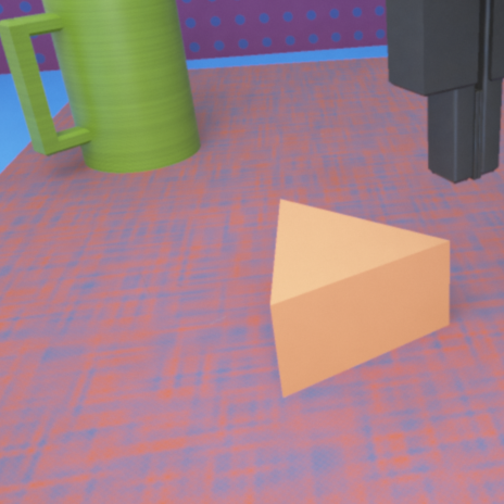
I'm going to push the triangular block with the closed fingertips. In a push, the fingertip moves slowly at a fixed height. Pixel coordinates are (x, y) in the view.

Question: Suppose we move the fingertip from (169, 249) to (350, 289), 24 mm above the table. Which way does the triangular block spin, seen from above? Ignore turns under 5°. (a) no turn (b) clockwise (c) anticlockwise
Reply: c
